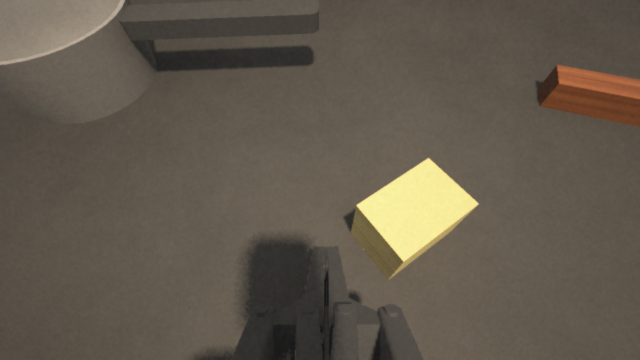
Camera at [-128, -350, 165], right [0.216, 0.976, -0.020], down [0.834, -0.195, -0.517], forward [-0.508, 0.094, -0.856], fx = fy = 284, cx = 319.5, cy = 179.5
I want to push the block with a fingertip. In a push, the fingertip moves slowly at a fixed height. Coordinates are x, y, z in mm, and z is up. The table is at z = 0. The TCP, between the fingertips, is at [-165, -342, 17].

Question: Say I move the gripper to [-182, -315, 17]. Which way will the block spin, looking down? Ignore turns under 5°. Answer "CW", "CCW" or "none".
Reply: CW

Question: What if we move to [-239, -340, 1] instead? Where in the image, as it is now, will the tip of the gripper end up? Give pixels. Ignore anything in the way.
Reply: [304, 165]

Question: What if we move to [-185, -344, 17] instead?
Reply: [314, 229]

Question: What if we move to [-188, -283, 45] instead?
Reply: [431, 176]
